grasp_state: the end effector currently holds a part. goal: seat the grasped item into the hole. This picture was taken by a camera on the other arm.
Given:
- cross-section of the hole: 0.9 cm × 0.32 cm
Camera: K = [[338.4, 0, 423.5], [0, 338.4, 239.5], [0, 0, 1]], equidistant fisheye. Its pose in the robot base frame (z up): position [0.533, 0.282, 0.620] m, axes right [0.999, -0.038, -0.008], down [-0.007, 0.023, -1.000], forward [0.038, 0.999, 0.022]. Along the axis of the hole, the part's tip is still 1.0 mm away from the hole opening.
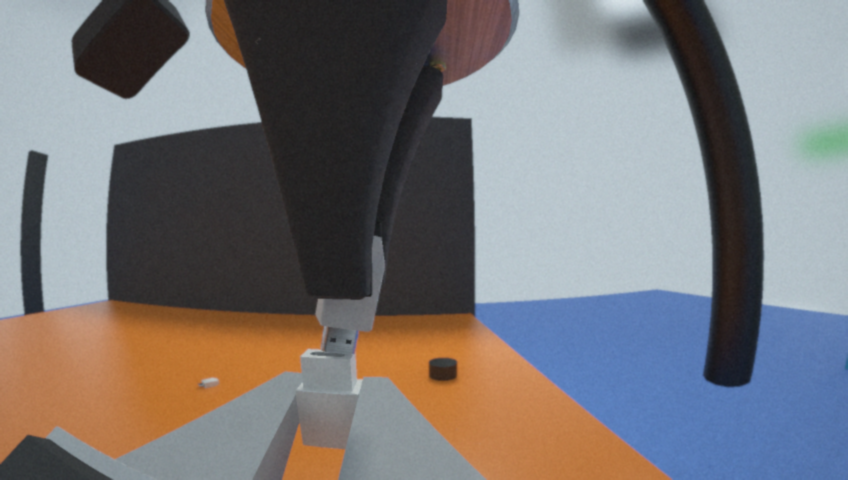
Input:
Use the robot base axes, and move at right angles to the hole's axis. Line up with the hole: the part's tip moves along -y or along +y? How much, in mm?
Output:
1 mm +y

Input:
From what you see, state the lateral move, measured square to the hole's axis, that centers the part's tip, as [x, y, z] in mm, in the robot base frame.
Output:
[-2.6, 1.2, 0.0]

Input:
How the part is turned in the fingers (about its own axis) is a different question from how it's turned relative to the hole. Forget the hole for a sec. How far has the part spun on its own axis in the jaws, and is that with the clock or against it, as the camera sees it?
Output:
27 degrees against the clock

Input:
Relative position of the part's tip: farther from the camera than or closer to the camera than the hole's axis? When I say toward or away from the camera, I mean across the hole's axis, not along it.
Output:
Closer

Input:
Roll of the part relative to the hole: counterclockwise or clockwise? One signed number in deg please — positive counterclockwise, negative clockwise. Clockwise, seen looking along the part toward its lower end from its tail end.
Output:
25

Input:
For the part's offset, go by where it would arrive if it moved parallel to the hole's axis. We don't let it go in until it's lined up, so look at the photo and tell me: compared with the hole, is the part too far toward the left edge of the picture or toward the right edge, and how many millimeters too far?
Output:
Toward the right edge, 2 mm

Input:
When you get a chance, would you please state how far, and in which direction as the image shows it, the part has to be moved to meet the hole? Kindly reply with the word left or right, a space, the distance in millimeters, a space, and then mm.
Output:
left 2 mm

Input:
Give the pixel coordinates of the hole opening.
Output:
(328, 354)

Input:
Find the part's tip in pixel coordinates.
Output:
(337, 352)

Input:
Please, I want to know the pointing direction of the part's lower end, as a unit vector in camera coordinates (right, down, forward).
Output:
[-0.21, 0.98, -0.03]

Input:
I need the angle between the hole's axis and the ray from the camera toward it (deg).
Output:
72

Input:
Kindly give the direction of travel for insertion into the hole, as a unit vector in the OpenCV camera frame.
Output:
[0.01, 1.00, -0.02]

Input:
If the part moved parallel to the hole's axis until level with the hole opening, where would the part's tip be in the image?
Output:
(337, 356)

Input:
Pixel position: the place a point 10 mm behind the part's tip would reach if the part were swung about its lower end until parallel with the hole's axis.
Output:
(335, 310)

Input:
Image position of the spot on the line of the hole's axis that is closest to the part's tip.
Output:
(327, 350)
